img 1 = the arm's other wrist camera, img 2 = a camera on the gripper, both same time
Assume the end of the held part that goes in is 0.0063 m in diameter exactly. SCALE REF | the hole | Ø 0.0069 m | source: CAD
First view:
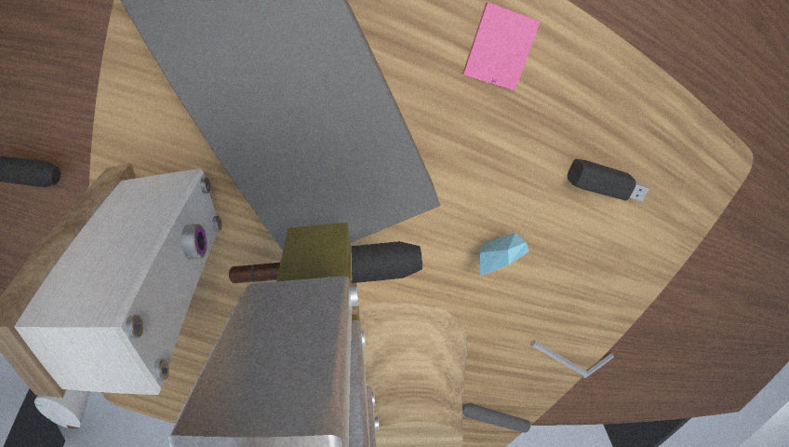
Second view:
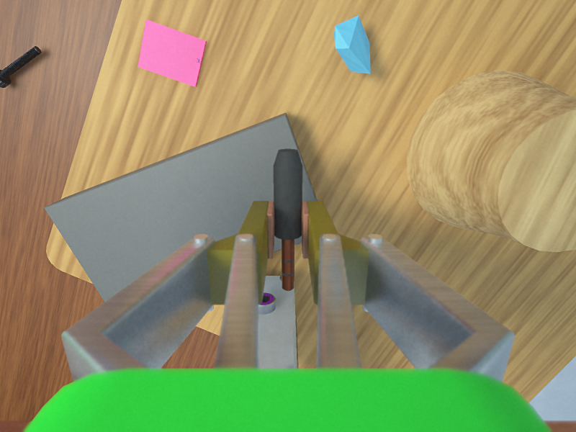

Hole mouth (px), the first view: (200, 241)
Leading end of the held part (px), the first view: (230, 275)
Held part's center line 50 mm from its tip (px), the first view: (364, 263)
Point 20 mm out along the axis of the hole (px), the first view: (251, 236)
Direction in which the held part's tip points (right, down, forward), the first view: [-0.99, 0.10, -0.04]
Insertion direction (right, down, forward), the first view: [-0.99, 0.10, -0.04]
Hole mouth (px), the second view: (263, 298)
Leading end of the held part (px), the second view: (288, 288)
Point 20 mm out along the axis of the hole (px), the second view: (262, 265)
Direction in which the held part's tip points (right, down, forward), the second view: [0.00, 0.94, 0.34]
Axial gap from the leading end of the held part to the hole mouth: 9.4 mm
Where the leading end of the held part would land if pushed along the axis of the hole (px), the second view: (288, 304)
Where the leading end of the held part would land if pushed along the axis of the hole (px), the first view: (207, 277)
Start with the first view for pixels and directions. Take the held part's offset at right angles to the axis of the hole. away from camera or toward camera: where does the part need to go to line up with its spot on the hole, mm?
toward camera, 3.5 mm
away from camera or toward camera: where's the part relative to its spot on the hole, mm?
away from camera, 3.5 mm
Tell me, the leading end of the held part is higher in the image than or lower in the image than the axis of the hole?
Lower
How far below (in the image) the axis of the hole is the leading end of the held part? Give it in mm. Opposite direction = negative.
13.4
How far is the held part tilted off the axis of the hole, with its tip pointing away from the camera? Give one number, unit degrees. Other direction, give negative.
0.0
